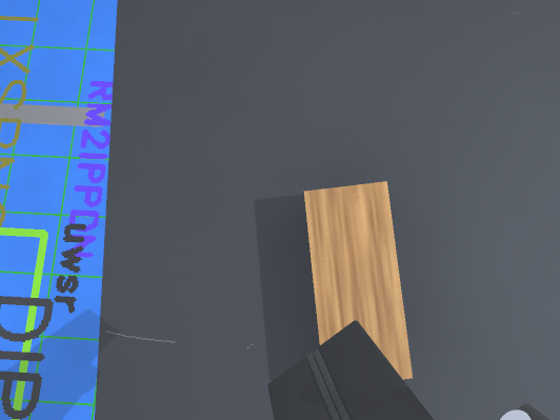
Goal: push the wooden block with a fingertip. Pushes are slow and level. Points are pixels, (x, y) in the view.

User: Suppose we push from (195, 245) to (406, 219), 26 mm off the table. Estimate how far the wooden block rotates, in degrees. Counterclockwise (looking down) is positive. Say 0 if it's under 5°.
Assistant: -59
